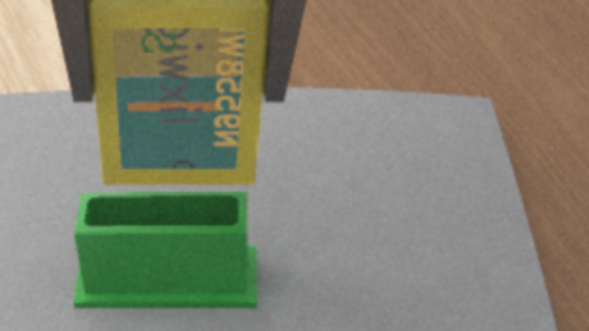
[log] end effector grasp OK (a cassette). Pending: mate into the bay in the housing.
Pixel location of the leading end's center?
[178, 176]

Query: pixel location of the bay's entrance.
[161, 210]

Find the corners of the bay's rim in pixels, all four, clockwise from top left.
[88, 197], [238, 195], [238, 225], [83, 226]

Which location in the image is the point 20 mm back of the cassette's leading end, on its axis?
[178, 87]

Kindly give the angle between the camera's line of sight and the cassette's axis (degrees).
46

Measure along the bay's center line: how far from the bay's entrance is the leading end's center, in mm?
5.9 mm

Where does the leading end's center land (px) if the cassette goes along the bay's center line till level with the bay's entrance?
[180, 201]

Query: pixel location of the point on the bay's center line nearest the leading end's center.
[159, 185]

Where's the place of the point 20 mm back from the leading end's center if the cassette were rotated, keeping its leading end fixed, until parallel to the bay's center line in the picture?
[172, 83]

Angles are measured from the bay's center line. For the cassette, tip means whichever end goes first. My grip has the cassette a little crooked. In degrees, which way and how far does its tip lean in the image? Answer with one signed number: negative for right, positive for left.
2°

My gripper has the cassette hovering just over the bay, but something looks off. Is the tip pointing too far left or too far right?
Too far left.

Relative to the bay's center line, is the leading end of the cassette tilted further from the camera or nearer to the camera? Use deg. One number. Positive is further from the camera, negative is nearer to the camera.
4

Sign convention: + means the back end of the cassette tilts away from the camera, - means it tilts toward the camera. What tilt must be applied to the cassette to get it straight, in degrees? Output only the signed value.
+4

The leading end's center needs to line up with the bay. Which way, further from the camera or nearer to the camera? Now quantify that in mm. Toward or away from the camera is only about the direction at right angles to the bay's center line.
2.2 mm nearer

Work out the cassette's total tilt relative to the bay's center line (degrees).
4
